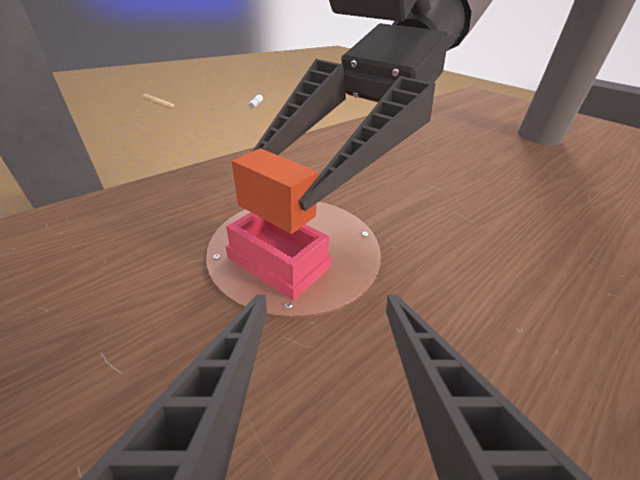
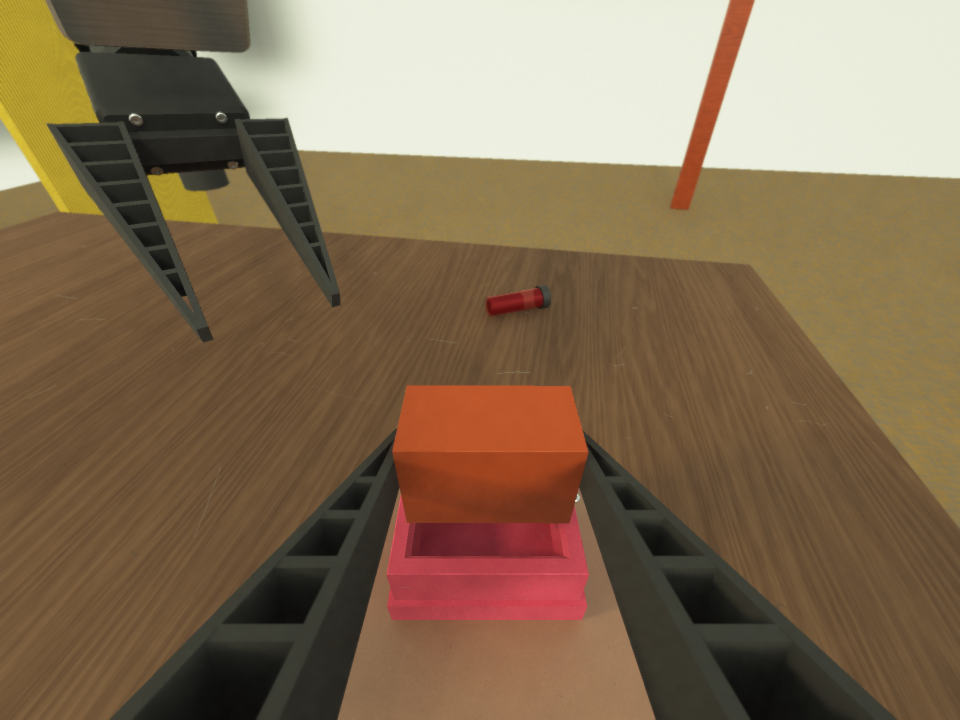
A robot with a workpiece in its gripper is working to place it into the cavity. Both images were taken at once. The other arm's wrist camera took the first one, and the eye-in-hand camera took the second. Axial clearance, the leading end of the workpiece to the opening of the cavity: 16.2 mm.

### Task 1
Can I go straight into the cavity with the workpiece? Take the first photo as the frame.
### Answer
Yes. It's lined up and straight, so slide it straight in.
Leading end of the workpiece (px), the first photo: [276, 211]
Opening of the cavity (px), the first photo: [277, 230]
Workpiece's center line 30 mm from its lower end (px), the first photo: [274, 168]
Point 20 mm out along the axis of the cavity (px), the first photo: [276, 206]
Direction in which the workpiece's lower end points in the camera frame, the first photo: [-0.04, 0.77, 0.64]
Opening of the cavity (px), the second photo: [486, 516]
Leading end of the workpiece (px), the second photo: [487, 487]
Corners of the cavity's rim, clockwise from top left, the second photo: [420, 484], [552, 484], [564, 553], [410, 553]
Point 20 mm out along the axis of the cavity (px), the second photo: [487, 479]
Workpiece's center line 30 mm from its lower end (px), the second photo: [489, 419]
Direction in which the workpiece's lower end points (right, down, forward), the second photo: [0.00, 0.79, 0.61]
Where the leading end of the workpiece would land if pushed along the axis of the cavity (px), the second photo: [487, 516]
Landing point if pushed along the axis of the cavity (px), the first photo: [277, 230]
